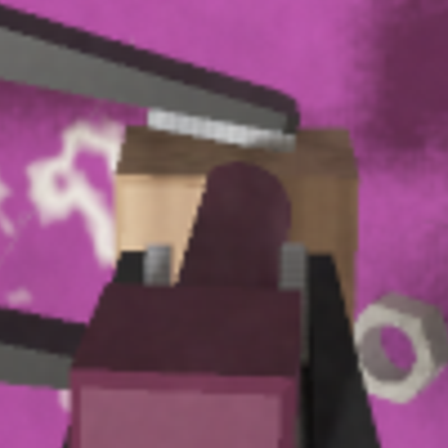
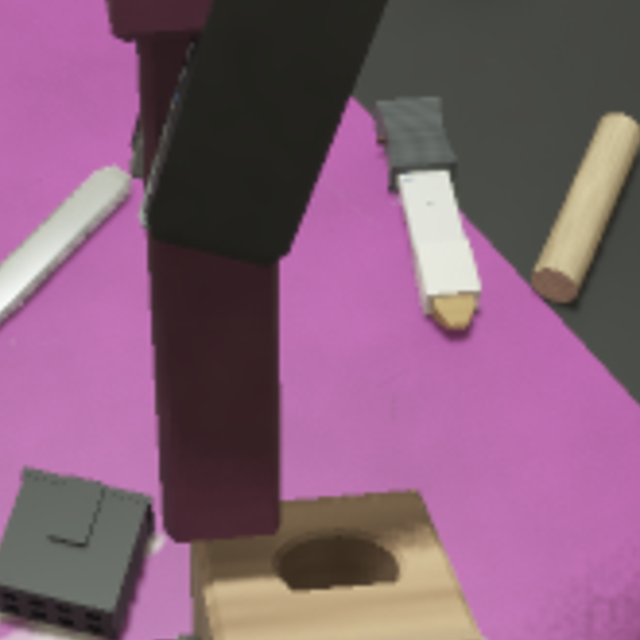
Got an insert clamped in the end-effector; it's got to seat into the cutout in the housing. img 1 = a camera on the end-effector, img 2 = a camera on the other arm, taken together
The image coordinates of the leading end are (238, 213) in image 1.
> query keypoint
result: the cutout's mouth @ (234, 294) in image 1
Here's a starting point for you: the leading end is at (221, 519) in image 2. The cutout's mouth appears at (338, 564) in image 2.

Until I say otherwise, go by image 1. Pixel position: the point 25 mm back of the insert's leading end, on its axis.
(223, 283)

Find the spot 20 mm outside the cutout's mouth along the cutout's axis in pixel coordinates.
(233, 358)

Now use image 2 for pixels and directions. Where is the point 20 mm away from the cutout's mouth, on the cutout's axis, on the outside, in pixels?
(342, 379)

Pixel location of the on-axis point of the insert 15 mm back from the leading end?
(217, 381)

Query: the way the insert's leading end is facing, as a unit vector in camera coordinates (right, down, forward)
[0.03, 0.89, 0.45]

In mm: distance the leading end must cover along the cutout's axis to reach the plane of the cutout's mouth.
6.0 mm

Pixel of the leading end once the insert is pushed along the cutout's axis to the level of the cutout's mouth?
(222, 572)

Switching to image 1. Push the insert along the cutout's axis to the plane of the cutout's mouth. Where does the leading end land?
(238, 197)

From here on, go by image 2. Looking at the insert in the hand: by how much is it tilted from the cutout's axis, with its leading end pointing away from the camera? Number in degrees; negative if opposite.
3

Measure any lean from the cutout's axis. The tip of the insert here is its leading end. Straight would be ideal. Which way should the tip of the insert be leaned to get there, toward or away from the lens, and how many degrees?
Toward the lens, 3°

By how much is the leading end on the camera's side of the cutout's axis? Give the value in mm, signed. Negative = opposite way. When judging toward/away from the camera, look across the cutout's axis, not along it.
1.4

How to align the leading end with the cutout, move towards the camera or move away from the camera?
Away

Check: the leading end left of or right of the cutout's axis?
Left

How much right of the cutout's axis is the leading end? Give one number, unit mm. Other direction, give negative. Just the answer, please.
-11.1

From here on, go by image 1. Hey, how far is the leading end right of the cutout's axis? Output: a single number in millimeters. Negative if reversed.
0.4

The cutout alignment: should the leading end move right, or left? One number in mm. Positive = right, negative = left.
-0.4

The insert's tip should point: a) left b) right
a

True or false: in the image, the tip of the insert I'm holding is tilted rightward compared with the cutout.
True

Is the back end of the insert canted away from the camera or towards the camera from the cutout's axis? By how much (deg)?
1 degree towards
